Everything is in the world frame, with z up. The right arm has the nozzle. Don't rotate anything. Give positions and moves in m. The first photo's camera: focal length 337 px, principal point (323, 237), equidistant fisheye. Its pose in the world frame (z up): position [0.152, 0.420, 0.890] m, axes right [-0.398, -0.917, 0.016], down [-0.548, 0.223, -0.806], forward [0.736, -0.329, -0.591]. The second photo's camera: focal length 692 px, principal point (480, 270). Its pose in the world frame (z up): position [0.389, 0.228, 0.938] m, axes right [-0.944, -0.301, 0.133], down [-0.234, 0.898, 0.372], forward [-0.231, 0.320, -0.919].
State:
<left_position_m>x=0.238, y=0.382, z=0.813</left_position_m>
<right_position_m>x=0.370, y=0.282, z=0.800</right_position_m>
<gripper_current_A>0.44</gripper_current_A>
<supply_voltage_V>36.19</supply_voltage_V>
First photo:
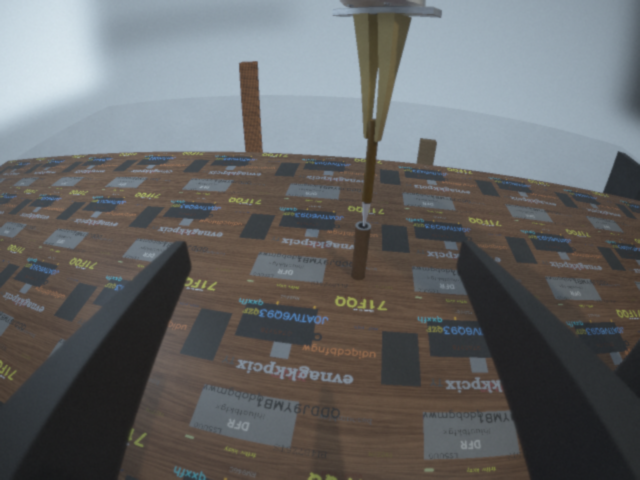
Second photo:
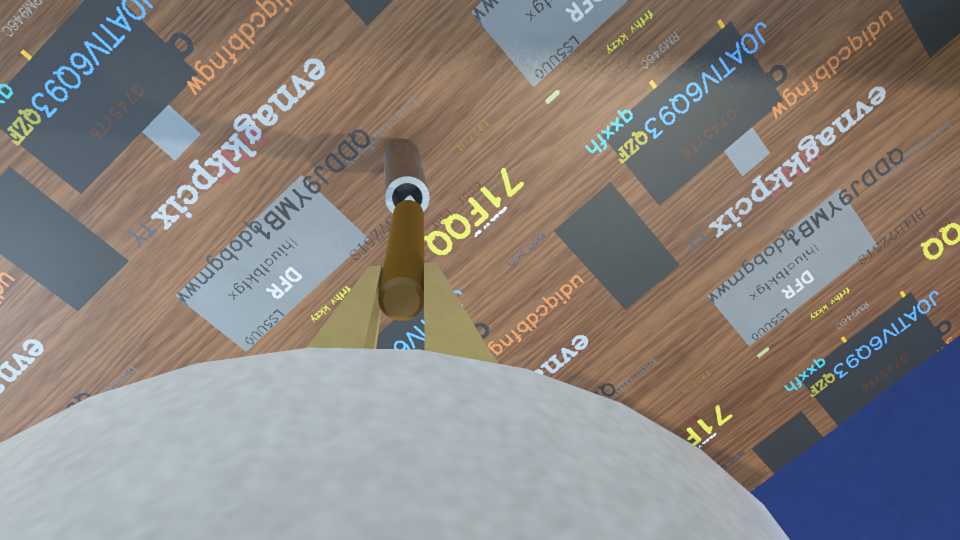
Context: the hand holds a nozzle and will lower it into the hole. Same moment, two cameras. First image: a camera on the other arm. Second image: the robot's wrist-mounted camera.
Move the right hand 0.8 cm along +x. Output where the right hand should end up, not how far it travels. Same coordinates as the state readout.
x=0.378, y=0.282, z=0.800

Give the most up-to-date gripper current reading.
0.44 A

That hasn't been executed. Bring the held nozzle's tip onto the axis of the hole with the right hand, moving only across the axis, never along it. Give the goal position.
x=0.371, y=0.282, z=0.800
